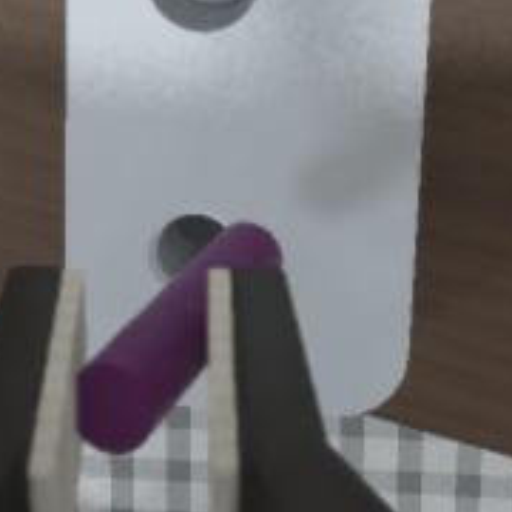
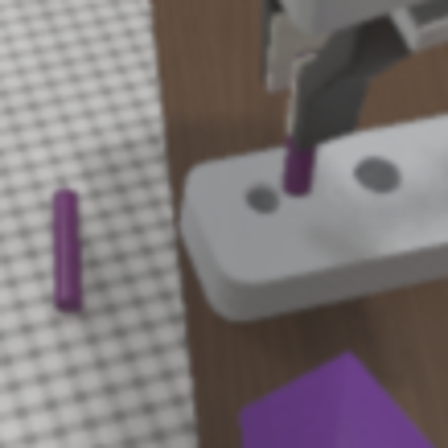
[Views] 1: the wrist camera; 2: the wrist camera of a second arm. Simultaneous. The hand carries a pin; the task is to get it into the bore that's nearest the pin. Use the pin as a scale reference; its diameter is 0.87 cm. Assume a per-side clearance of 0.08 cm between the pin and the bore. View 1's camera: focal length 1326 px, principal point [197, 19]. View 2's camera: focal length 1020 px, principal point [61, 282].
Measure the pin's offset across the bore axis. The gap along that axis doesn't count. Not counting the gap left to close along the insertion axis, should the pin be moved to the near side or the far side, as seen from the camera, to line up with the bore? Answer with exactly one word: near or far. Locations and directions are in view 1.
far

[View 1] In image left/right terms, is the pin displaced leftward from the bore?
No

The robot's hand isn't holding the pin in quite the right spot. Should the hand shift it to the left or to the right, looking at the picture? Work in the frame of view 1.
It should shift it to the left.

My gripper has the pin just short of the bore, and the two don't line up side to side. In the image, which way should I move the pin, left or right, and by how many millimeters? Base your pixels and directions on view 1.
Left, 6.4 mm

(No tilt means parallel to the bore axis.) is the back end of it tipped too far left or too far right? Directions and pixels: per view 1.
left

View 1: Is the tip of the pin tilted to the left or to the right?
The tip is tilted to the right.
